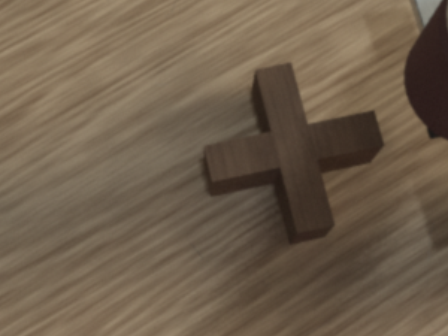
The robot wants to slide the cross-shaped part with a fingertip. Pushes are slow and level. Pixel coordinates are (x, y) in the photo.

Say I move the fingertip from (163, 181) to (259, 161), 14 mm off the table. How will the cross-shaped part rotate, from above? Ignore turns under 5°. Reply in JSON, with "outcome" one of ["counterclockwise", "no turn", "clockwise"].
{"outcome": "no turn"}
